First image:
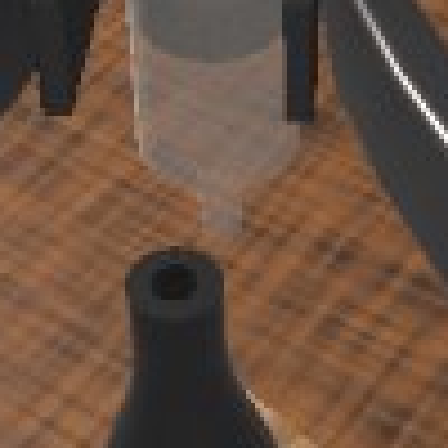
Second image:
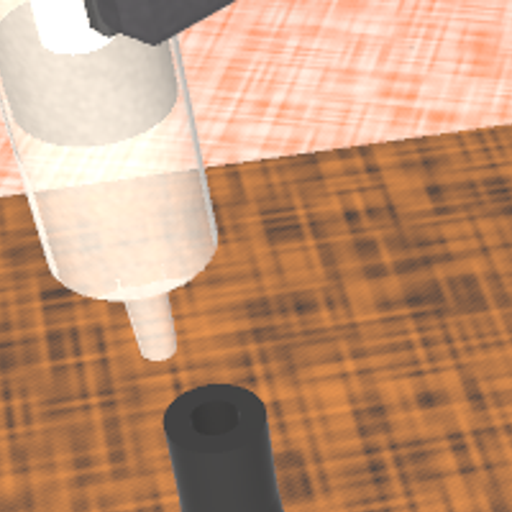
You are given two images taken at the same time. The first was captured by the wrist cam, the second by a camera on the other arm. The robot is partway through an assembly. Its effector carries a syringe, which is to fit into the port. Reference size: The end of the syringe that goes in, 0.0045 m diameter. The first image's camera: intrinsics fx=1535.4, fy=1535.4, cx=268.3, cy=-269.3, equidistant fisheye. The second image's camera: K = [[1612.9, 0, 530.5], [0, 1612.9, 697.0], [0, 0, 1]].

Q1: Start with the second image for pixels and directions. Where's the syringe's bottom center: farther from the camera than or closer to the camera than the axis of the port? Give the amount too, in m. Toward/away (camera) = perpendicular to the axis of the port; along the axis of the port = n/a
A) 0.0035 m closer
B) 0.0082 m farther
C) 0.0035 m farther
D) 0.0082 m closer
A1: C
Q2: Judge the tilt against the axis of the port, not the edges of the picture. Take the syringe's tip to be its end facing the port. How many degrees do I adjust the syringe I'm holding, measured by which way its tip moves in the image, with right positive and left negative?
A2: -2°
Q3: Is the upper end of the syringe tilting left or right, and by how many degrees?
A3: Left, 2 degrees
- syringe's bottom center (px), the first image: (221,228)
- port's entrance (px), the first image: (174,282)
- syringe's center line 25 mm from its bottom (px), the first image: (214,40)
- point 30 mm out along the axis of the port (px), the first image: (157,73)
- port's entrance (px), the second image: (215,417)
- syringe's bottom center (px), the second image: (159,348)
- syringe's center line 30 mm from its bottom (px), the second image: (89,76)
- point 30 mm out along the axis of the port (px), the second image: (168,160)
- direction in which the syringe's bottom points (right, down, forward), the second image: [0.01, 0.60, 0.80]
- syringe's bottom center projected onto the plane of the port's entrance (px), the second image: (170,401)
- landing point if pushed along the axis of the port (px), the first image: (223,272)
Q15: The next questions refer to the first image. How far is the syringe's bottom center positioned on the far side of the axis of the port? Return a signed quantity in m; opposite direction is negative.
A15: 0.0010
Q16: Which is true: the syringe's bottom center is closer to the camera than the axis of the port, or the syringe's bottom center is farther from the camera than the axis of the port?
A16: farther
